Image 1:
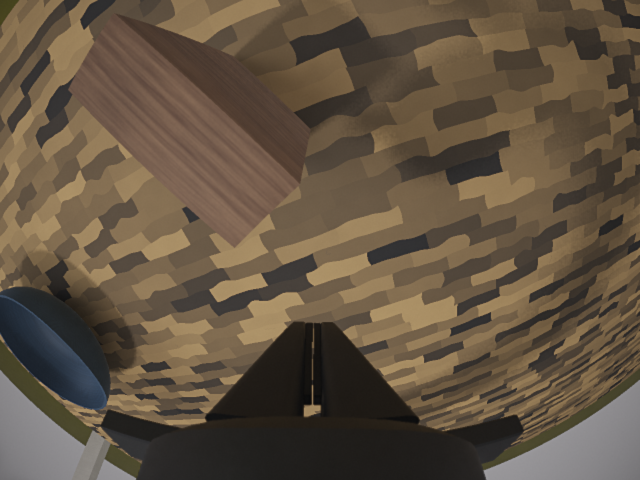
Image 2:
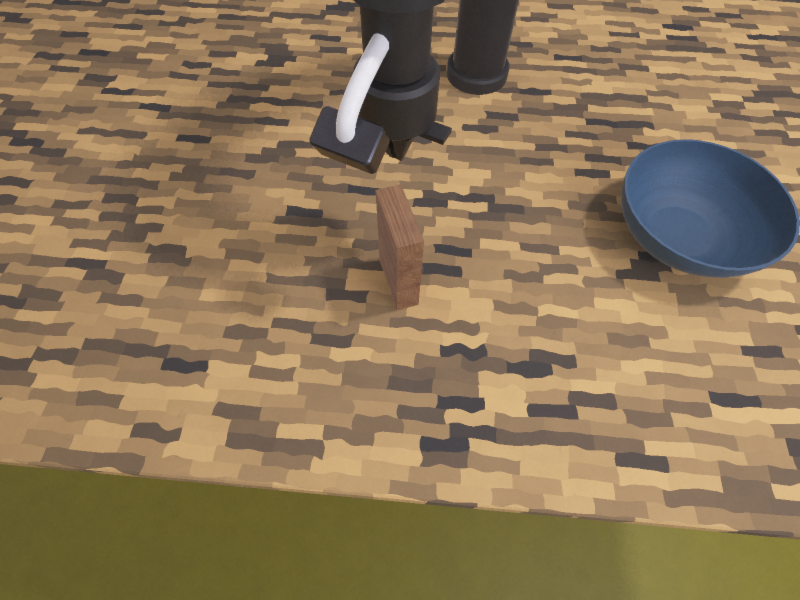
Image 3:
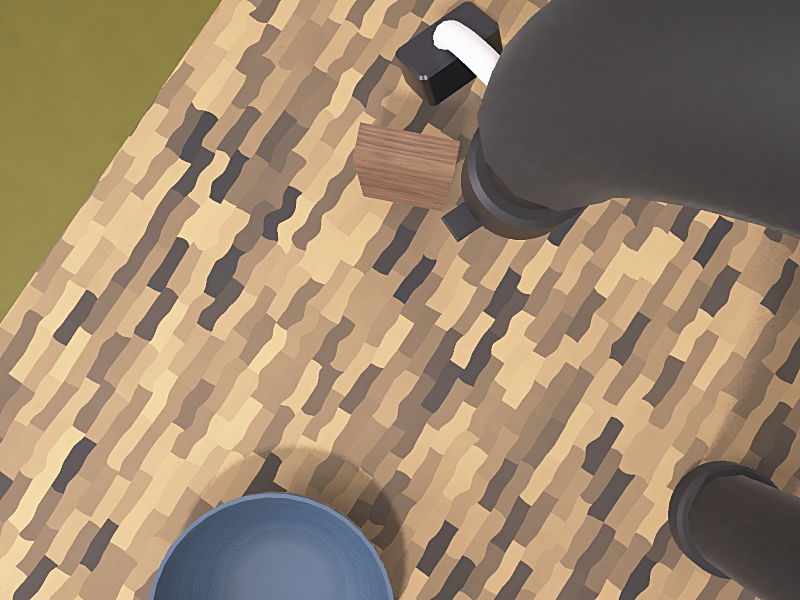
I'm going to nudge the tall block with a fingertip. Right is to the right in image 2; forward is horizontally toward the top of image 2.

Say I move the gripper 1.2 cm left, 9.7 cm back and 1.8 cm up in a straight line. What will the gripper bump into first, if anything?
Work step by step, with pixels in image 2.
Path of the gripper's tip: (396, 157) to (381, 225)
Height above the table: 11.5 cm to 13.3 cm
Nothing is in the way.
Answer: Nothing
